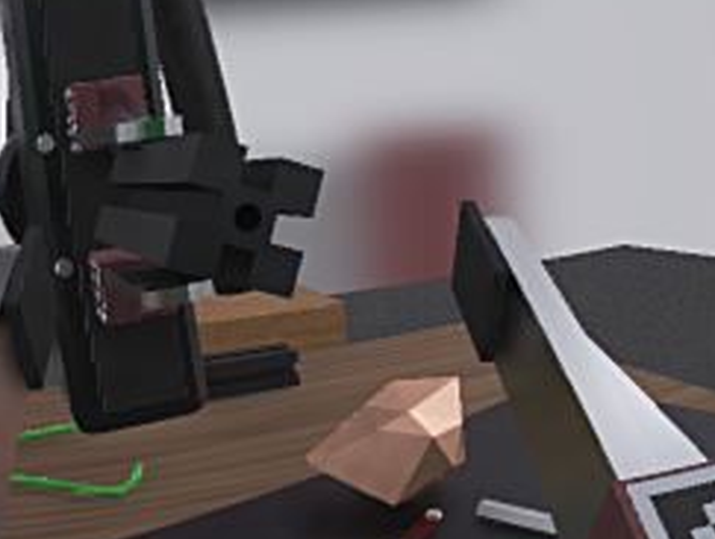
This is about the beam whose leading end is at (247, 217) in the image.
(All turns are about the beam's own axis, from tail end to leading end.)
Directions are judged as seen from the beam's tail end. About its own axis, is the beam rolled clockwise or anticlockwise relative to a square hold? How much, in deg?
anticlockwise, 24.7°

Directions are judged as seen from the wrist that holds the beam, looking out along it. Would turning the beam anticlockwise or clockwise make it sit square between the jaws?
clockwise

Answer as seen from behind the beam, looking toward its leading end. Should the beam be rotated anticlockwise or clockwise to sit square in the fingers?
clockwise
